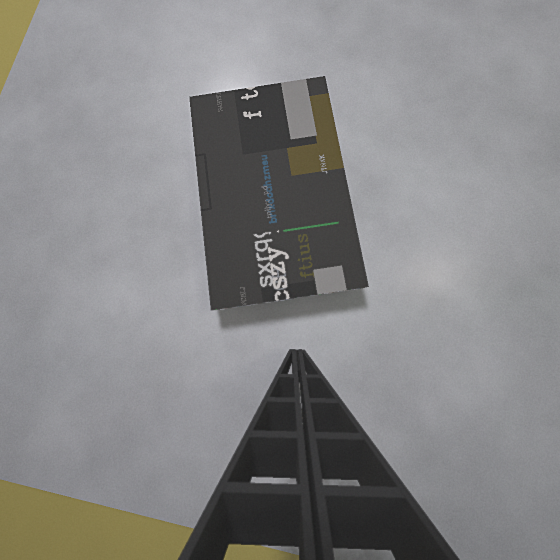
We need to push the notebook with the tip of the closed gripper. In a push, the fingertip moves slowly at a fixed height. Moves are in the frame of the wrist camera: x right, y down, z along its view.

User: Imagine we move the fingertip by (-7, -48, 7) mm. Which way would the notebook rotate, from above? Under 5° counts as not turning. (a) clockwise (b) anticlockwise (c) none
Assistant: c

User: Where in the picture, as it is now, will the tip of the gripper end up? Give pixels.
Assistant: (283, 262)

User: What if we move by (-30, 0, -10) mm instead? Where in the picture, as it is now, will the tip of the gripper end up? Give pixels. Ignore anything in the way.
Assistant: (234, 362)
